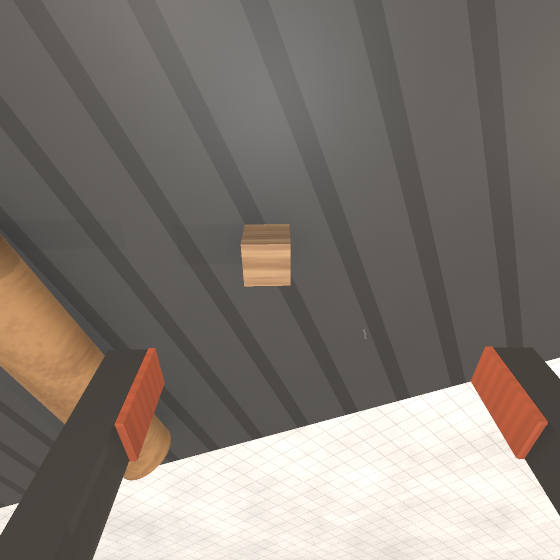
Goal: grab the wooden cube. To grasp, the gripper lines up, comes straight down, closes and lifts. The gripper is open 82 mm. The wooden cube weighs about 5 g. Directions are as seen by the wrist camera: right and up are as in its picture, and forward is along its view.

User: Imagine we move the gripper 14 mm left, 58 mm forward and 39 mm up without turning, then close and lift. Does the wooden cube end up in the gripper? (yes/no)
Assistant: yes

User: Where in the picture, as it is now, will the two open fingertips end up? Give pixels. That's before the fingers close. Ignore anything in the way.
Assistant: (174, 239) and (367, 238)

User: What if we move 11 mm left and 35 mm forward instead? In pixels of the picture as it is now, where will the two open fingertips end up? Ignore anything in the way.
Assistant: (164, 341) and (392, 340)

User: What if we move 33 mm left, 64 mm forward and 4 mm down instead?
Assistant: (135, 338) and (320, 337)
